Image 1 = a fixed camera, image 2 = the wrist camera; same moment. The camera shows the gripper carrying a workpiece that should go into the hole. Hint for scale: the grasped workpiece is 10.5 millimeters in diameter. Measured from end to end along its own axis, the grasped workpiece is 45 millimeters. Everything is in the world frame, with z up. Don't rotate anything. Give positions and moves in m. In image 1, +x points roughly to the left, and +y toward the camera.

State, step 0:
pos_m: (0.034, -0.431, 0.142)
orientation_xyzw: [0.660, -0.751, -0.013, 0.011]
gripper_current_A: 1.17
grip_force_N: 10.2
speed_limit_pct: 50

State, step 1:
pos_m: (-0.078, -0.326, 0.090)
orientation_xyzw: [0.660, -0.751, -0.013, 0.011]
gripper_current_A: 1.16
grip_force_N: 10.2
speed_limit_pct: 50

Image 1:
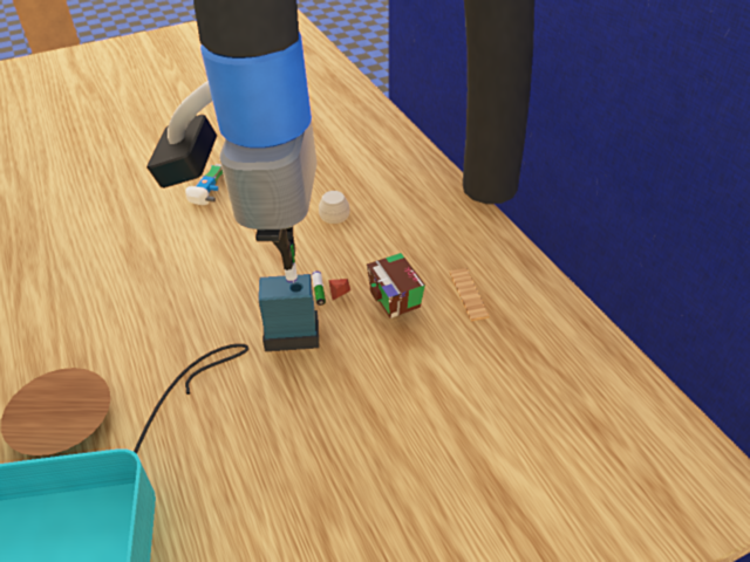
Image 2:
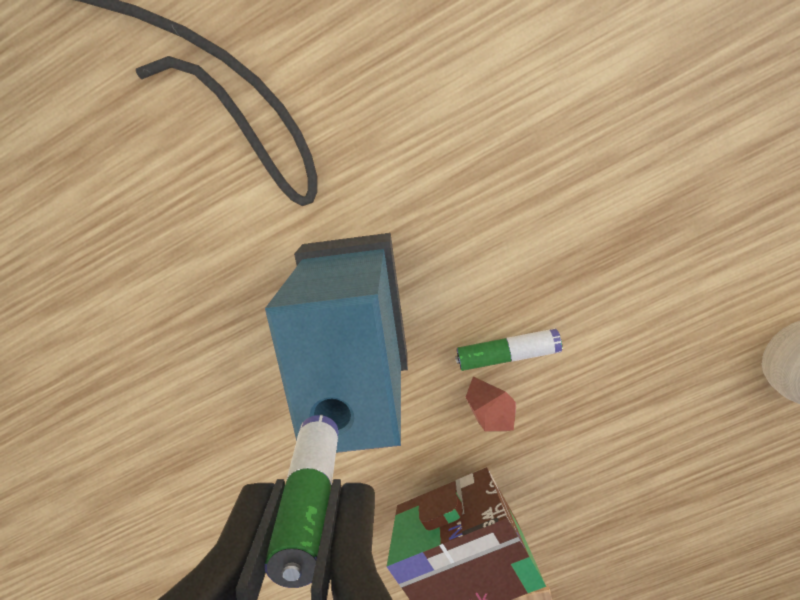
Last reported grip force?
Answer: 10.2 N
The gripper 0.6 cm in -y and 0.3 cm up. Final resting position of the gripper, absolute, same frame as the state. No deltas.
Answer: (-0.078, -0.332, 0.093)
